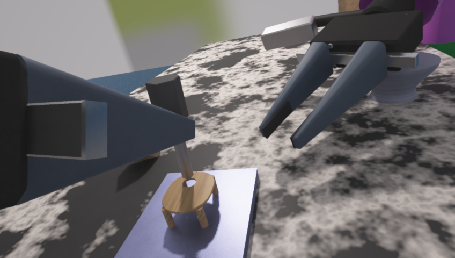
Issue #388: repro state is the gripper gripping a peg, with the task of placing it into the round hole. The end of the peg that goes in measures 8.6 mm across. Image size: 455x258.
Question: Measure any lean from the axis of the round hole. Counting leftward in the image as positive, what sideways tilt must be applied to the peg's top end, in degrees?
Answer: 2.9°
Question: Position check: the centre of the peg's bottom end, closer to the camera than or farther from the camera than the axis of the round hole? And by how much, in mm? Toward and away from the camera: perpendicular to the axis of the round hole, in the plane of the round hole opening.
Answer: 4.9 mm farther
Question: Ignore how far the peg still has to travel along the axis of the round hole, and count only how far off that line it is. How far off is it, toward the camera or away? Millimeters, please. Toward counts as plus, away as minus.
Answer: -4.9 mm
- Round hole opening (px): [189, 182]
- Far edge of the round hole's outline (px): [187, 178]
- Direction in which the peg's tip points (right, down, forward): [0.15, 0.89, 0.44]
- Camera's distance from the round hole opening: 19.7 cm
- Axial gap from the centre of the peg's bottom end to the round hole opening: 1.9 mm
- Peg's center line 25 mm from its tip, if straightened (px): [178, 147]
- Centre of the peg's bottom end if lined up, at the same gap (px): [188, 180]
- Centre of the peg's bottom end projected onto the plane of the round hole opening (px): [188, 178]
